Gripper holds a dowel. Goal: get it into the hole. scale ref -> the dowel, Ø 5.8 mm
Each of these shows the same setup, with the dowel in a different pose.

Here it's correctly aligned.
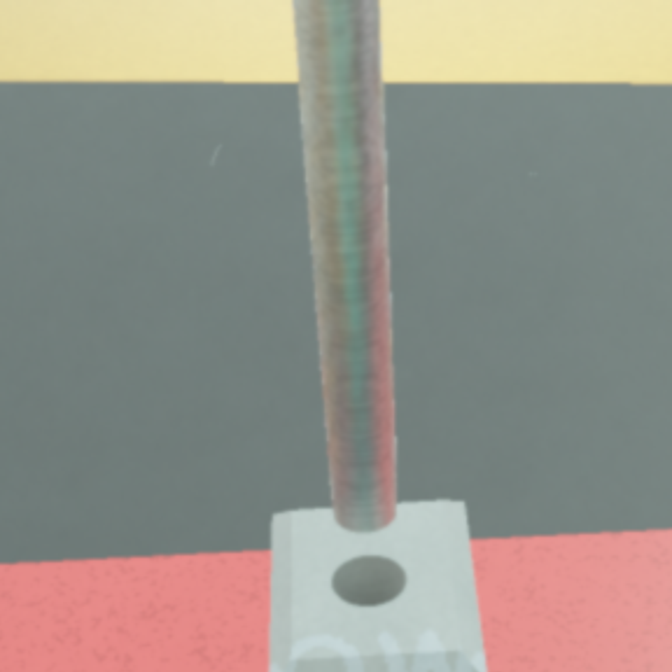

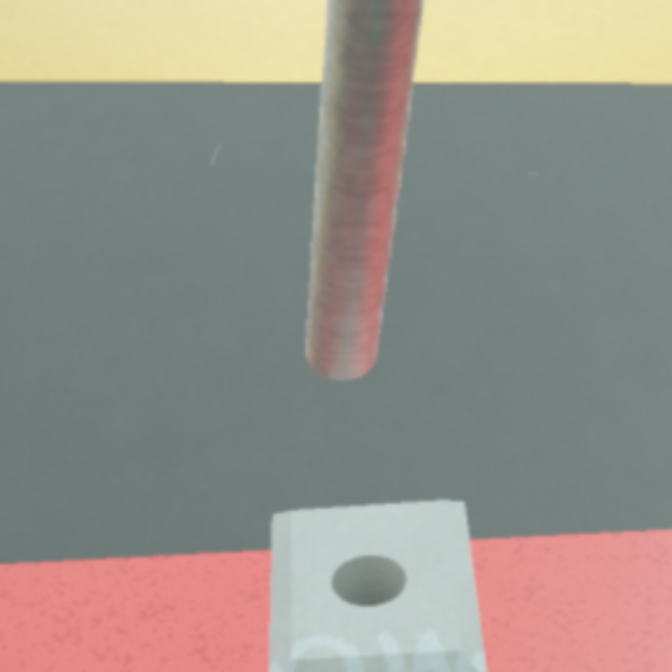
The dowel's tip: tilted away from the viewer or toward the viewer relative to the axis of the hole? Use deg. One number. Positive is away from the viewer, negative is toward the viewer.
+17
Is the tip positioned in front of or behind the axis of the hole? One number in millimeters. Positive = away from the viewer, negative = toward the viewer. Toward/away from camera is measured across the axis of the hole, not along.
0
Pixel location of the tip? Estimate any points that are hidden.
[341, 351]
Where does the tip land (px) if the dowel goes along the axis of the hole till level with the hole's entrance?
[356, 579]

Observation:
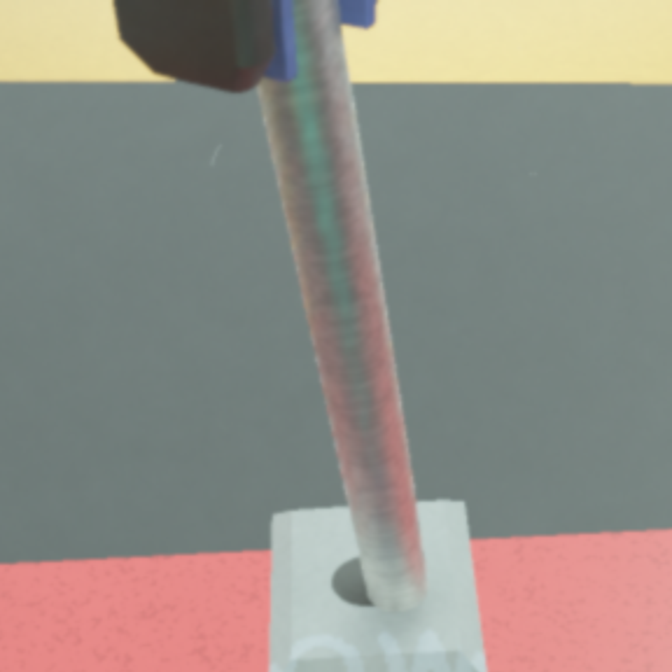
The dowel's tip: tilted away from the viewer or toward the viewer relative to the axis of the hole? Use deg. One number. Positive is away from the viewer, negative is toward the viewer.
+7
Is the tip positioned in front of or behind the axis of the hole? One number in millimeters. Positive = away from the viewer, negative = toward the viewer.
-2
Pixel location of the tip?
[398, 587]
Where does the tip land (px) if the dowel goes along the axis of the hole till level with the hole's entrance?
[398, 594]

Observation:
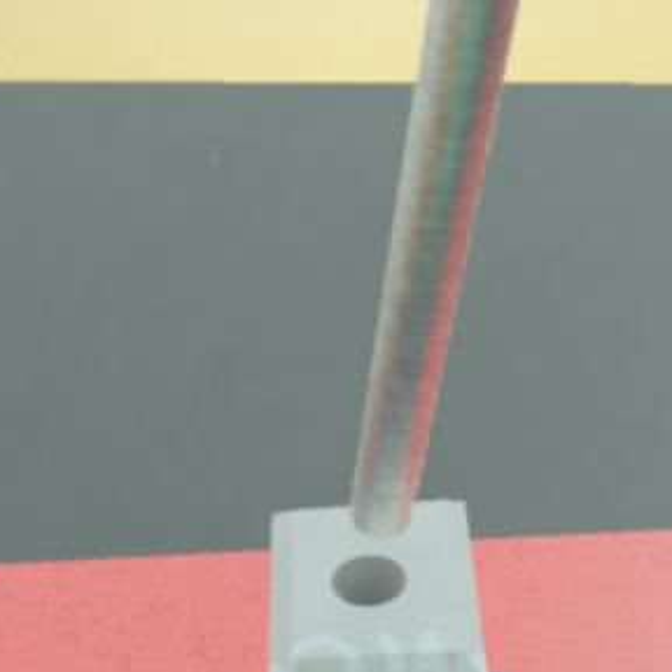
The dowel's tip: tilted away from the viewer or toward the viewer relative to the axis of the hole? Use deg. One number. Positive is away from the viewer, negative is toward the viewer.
+6
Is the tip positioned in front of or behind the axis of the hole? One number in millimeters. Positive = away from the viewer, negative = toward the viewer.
+3
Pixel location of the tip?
[380, 515]
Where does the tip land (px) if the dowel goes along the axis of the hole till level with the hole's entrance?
[382, 561]

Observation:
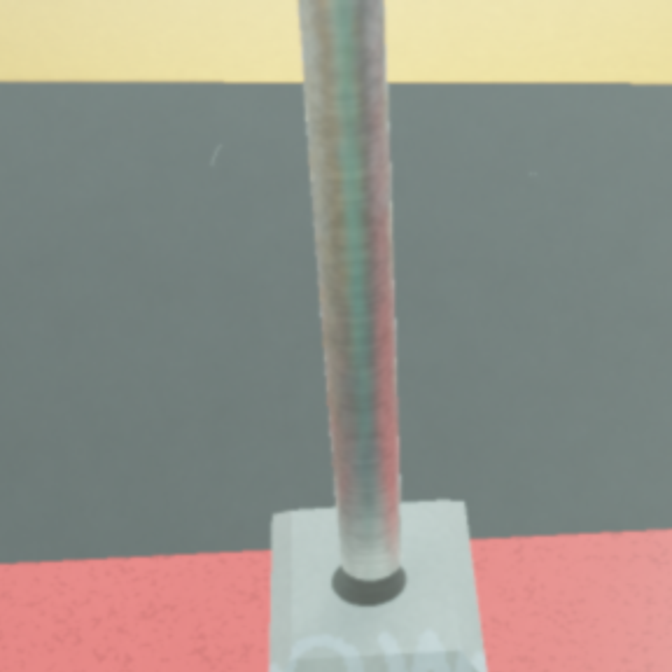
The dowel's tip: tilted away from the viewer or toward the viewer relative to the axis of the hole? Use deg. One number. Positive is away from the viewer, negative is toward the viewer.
0
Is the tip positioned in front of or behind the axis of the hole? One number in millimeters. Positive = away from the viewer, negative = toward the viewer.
+1
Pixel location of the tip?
[371, 558]
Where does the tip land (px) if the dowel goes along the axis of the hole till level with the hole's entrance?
[372, 575]

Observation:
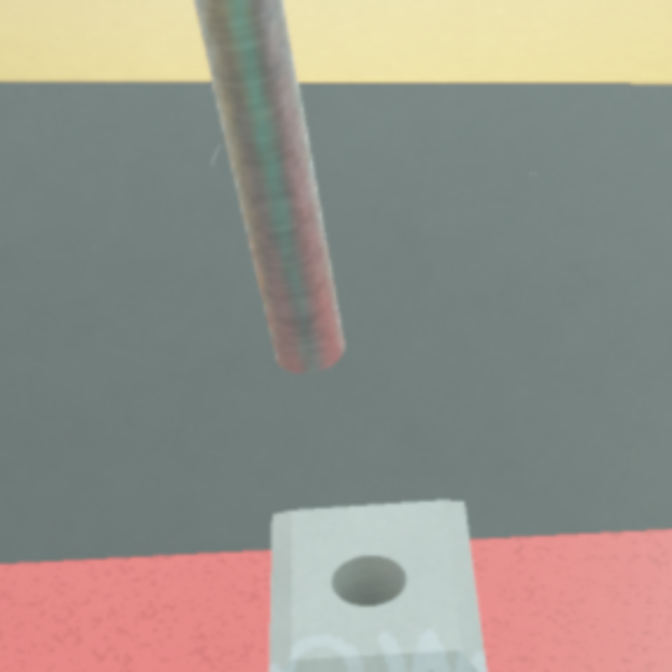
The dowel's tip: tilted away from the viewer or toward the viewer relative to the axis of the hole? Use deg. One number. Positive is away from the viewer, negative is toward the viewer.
+6
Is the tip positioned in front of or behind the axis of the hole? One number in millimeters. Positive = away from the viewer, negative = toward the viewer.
+3
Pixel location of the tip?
[310, 350]
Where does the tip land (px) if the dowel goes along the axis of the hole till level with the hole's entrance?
[328, 564]

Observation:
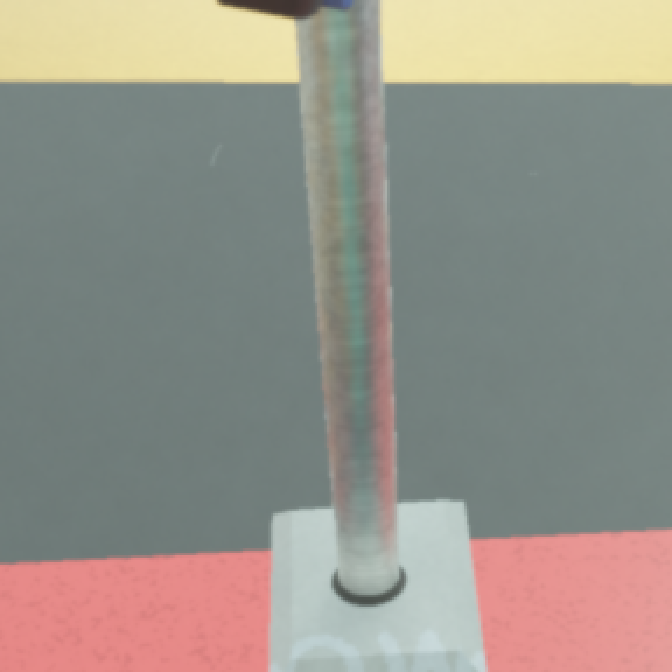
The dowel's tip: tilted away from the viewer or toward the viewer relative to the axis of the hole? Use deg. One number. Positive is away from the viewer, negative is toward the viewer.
0
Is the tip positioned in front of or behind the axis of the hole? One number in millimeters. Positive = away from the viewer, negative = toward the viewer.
+1
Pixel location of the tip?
[369, 574]
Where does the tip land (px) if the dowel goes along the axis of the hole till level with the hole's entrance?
[369, 575]

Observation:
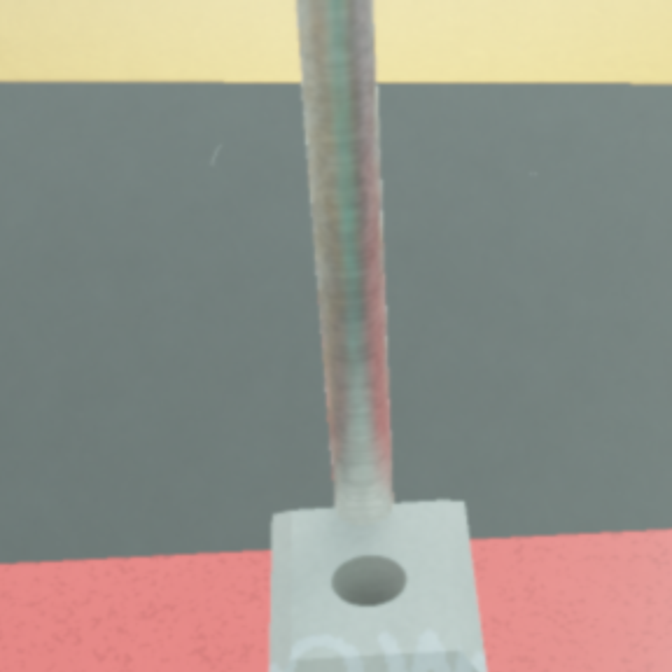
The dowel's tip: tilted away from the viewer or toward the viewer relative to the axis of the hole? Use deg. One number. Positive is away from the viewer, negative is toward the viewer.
0
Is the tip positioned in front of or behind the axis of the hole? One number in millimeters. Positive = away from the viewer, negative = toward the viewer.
+11
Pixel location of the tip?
[364, 506]
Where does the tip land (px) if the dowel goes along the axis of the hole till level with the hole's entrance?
[364, 507]
